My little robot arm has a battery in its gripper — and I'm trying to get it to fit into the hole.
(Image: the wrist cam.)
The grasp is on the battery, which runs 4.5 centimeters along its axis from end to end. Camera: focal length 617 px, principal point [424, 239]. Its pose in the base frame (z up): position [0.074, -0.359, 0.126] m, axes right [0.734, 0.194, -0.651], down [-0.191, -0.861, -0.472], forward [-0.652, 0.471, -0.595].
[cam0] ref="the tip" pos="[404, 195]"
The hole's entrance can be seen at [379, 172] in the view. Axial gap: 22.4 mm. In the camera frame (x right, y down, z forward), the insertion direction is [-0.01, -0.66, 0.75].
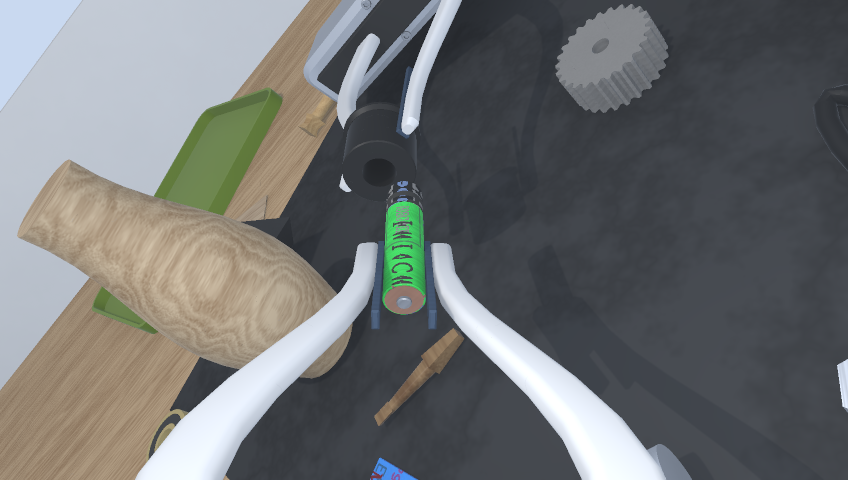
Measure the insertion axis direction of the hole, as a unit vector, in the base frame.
[-0.38, 0.92, -0.13]
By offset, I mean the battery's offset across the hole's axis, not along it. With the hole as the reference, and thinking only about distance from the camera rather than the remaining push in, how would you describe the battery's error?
Closer to the camera than the target
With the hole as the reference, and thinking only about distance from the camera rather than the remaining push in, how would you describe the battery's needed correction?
Further from the camera
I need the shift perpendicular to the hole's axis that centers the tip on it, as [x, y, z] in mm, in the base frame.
[-10.7, -4.4, 0.2]
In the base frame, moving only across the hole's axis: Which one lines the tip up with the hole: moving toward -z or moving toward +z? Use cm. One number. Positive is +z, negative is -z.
0.0
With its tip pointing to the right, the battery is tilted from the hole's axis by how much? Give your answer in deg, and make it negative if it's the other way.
0
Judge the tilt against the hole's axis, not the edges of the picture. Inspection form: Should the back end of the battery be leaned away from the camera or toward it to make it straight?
The back end should be leaned 2° away from the camera.
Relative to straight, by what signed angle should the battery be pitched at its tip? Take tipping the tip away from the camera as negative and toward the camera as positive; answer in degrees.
+2°
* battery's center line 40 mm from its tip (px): [404, 288]
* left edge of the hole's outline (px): [362, 171]
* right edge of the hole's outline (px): [396, 173]
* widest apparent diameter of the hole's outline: 34 px
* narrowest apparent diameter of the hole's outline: 28 px
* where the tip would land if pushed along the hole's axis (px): [405, 153]
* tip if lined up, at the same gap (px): [376, 215]
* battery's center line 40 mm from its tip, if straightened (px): [402, 292]
